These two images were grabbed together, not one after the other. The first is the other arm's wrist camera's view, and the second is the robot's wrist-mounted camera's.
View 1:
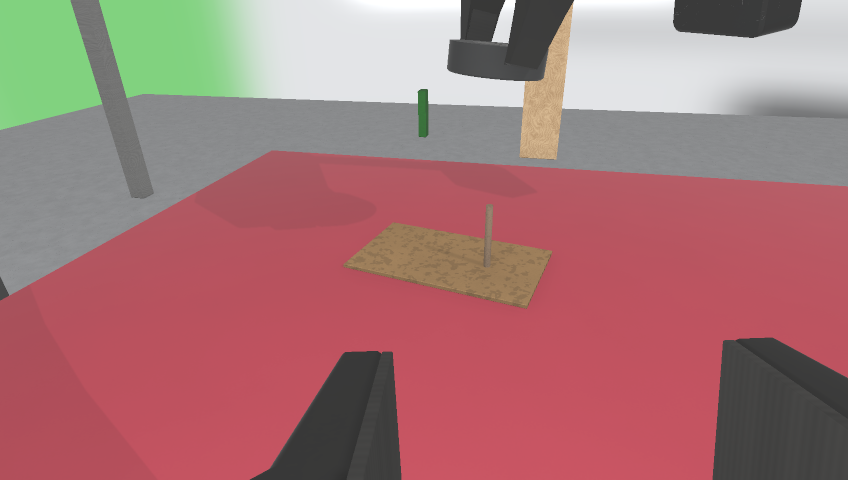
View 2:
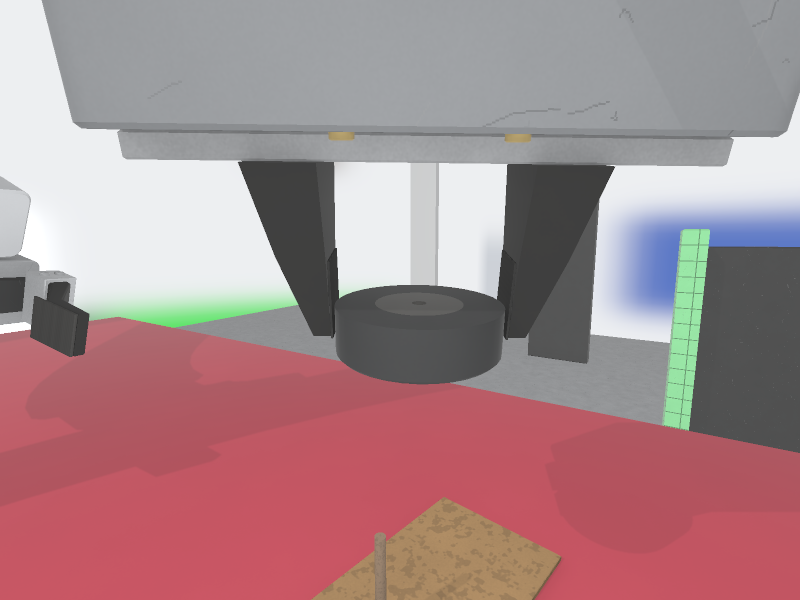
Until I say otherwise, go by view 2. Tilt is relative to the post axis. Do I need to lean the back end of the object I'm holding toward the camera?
No.
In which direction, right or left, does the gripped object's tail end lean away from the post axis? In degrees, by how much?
1 deg right
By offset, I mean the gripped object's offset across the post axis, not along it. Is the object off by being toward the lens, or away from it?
Toward the lens, 5 mm.
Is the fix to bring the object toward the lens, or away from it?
Away from the lens, 5 mm.
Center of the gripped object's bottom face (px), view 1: (494, 74)
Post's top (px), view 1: (489, 205)
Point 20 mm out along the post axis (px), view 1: (491, 167)
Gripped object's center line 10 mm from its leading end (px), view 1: (497, 51)
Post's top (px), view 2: (380, 536)
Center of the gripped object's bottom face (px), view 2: (418, 349)
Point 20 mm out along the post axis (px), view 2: (379, 477)
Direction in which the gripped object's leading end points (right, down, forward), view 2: [-0.01, 0.97, 0.25]
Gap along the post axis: 0.061 m
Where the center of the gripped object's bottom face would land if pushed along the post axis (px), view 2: (417, 547)
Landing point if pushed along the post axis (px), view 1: (489, 196)
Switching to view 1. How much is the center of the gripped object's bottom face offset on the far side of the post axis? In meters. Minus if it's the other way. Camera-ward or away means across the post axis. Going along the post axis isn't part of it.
0.012
